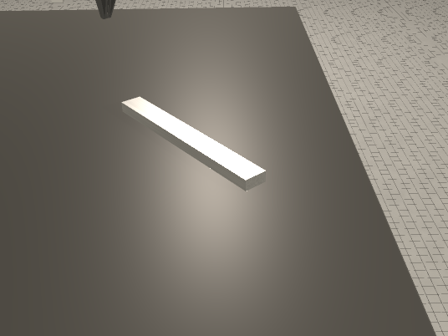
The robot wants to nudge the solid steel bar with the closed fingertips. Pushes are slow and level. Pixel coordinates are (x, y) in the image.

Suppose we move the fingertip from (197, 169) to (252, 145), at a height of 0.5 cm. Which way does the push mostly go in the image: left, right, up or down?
right

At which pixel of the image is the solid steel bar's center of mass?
(185, 137)

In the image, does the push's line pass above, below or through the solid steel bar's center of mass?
Below it

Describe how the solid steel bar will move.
It slides, and turns counterclockwise by about 30° (seen from above).
